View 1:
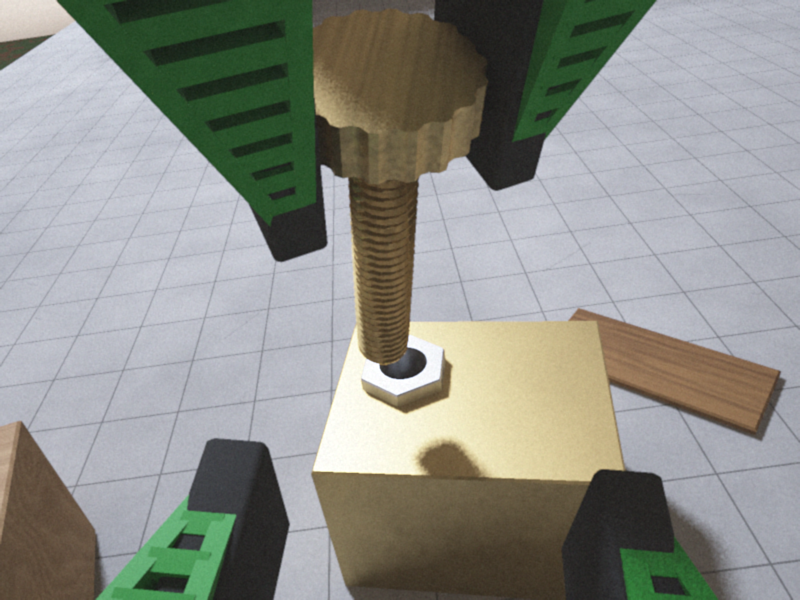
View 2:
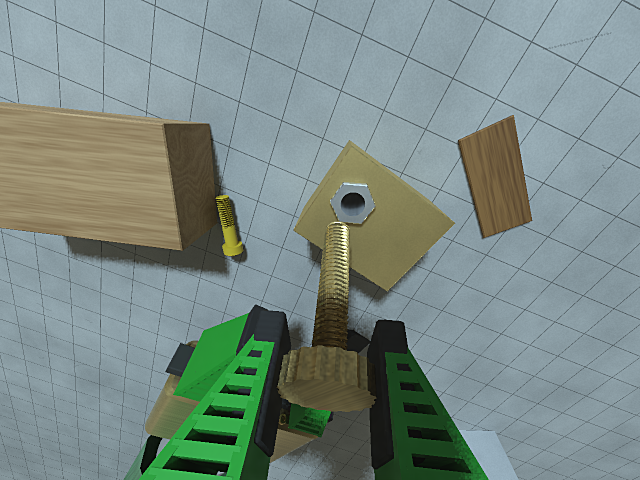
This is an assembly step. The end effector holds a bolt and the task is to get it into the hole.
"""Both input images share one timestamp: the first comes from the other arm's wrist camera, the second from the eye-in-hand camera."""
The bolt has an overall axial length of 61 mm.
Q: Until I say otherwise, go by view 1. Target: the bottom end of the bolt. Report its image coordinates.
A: (383, 343)

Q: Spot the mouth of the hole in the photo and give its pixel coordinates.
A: (402, 362)

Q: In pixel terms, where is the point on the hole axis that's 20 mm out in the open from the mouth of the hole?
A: (391, 287)

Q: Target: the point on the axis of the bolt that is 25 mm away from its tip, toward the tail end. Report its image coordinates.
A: (383, 261)

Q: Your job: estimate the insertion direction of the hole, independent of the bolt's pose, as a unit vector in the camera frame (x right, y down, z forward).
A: [0.12, 0.80, 0.59]

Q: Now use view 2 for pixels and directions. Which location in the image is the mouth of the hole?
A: (352, 204)

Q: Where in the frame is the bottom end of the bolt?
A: (337, 230)

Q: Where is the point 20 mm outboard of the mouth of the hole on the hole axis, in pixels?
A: (354, 219)

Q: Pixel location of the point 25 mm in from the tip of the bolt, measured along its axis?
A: (334, 279)

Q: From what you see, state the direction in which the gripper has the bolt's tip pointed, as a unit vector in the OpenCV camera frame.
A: [0.10, -0.71, 0.70]

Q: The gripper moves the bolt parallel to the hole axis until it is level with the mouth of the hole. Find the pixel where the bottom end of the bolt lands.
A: (338, 219)

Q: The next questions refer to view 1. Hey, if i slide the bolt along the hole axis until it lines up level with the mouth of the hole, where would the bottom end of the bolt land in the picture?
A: (391, 393)

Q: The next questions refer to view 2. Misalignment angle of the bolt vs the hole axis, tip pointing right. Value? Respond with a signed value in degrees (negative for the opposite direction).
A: 2

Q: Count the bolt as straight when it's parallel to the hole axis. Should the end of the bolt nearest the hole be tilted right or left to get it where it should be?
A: left

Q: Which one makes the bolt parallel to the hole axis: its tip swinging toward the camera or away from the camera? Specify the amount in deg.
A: 19° away

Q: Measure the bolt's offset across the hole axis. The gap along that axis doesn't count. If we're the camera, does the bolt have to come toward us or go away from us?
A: toward us

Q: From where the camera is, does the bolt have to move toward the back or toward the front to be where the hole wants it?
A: front

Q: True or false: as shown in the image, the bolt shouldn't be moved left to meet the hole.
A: True

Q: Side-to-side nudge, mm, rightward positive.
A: 6.6 mm

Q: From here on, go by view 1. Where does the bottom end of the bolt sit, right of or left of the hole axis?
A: left
